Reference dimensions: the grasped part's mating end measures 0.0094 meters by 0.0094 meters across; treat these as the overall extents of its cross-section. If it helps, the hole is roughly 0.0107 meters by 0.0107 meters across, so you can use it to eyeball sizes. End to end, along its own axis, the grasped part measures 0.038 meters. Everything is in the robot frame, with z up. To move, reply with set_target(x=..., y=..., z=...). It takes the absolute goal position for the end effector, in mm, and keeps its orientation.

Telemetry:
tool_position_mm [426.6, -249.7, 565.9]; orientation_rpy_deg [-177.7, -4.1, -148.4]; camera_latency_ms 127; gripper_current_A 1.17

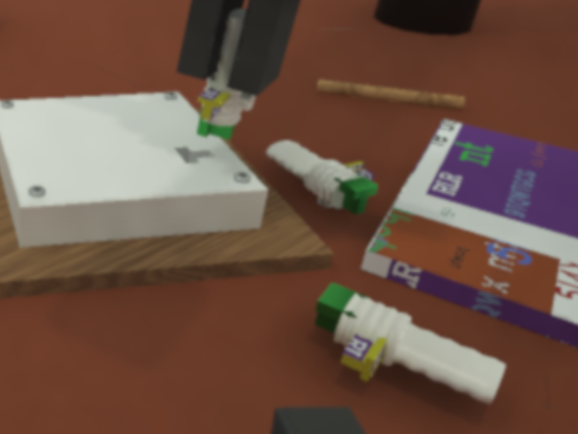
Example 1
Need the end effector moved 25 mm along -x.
set_target(x=401.6, y=-249.7, z=565.9)
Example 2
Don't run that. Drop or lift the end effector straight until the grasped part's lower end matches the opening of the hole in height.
set_target(x=426.6, y=-249.7, z=558.7)
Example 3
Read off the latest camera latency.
127 ms
